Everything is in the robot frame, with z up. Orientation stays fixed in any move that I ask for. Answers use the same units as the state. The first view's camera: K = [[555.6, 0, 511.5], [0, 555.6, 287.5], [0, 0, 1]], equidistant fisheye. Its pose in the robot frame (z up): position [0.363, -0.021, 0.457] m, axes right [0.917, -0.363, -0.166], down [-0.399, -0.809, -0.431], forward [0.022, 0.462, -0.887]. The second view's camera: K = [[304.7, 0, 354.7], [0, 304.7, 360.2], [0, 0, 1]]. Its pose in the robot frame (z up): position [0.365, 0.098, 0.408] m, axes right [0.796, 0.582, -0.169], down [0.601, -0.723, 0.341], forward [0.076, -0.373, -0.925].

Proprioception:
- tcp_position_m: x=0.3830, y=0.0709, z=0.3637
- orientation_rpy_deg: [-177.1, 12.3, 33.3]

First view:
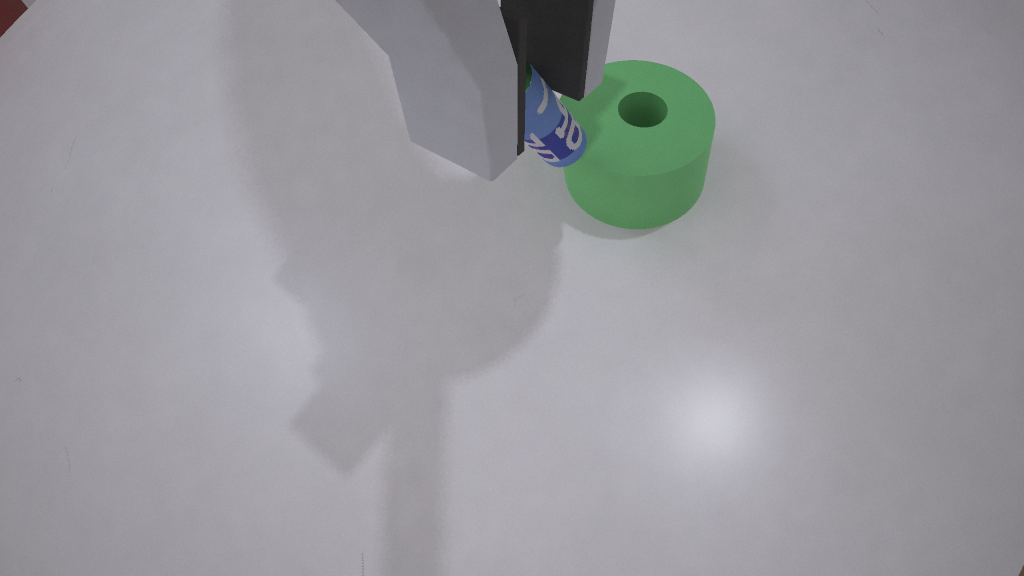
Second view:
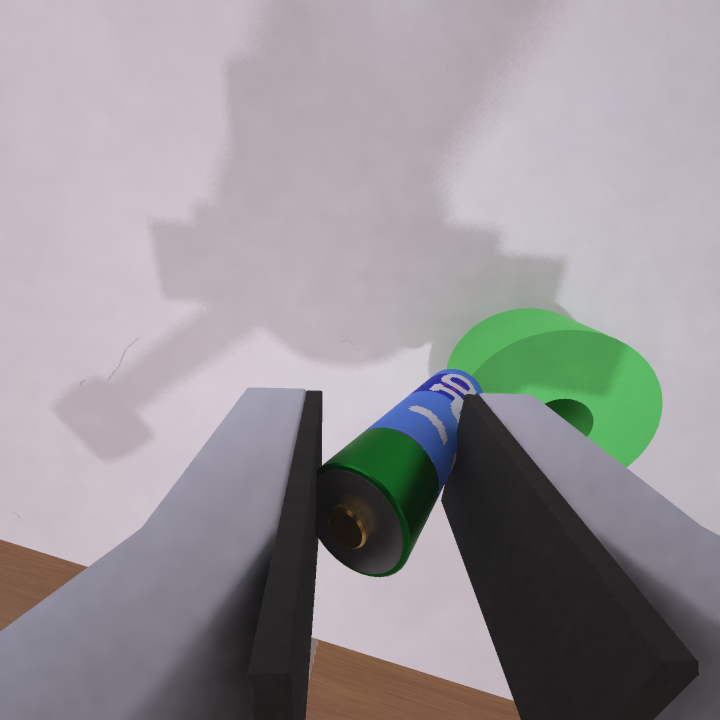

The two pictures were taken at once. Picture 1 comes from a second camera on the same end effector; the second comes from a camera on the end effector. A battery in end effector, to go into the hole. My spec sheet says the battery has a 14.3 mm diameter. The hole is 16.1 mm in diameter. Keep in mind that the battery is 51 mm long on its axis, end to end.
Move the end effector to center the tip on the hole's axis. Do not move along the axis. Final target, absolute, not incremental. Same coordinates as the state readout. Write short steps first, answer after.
Now at x=0.3830, y=0.0709, z=0.3637
Move by x=0.0315, y=0.0095, z=0.0000
x: 0.3830 + 0.0315 = 0.4145
y: 0.0709 + 0.0095 = 0.0804
z: 0.3637 + 0.0000 = 0.3637
Final answer: x=0.4145, y=0.0804, z=0.3637
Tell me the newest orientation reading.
[-177.1, 12.3, 33.3]
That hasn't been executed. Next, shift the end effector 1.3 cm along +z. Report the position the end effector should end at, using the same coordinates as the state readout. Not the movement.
x=0.3830, y=0.0709, z=0.3767
